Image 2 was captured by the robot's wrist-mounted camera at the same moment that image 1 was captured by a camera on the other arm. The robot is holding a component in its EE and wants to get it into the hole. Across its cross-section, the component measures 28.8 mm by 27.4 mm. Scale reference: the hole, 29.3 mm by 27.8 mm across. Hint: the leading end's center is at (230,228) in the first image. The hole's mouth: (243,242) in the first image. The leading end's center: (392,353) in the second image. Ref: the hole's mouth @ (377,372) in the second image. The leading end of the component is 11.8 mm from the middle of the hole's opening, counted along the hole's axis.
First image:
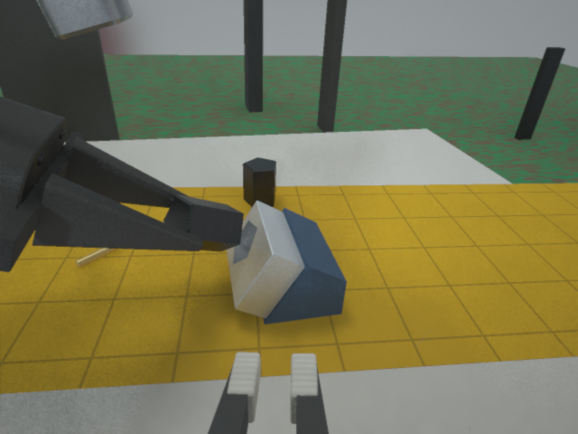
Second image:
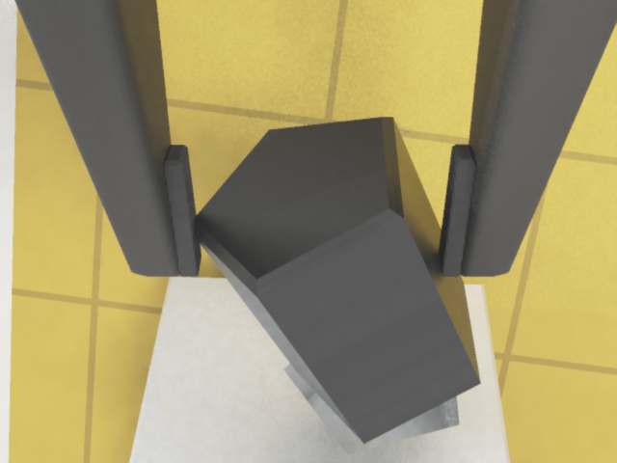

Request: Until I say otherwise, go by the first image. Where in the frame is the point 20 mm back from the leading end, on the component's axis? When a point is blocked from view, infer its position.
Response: (201,224)
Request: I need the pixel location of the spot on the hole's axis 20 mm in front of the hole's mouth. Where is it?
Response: (214,230)
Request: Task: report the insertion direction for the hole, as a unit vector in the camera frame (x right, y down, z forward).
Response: [0.81, 0.37, 0.45]
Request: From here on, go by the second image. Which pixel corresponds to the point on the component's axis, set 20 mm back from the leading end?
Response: (344,270)
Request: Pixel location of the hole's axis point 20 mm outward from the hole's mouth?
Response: (385,295)
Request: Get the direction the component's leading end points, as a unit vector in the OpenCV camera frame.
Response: [0.39, 0.65, 0.65]
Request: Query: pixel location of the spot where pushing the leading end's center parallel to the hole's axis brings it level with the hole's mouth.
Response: (387,396)
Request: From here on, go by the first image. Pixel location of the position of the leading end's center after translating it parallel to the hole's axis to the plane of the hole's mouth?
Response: (247,235)
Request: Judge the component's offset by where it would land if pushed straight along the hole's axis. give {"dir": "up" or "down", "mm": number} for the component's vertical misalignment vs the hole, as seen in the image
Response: {"dir": "up", "mm": 4.6}
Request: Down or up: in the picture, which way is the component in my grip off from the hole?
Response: up
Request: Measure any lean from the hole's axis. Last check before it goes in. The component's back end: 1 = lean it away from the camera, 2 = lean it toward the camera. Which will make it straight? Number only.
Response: 1
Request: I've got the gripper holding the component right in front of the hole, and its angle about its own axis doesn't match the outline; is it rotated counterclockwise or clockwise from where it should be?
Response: It's rotated 2° counterclockwise from where it should be.
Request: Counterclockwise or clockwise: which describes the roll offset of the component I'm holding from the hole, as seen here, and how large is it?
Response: Counterclockwise, 2°.
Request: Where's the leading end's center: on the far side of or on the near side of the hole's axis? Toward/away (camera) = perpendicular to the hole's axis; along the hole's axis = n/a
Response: near side
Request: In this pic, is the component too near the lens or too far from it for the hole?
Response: Too near
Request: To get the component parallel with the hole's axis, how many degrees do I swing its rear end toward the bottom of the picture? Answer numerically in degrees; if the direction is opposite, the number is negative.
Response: -11
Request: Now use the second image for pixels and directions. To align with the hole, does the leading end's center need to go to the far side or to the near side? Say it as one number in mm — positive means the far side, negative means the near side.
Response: 4.2
